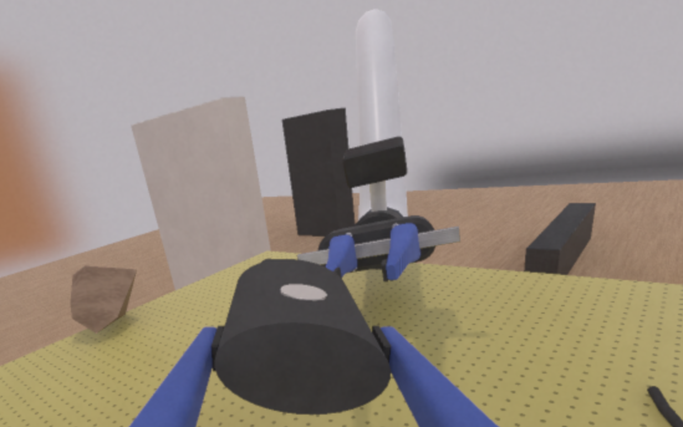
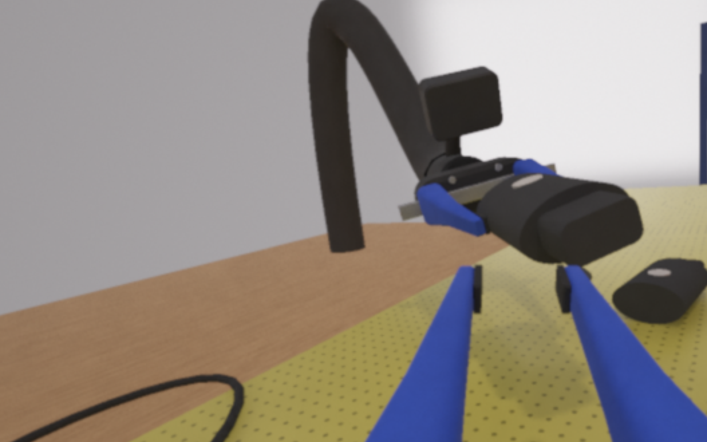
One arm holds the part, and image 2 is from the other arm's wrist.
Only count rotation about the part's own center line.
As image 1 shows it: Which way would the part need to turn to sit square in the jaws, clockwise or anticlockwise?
Anticlockwise

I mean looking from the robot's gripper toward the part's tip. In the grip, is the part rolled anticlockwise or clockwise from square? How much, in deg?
6° clockwise
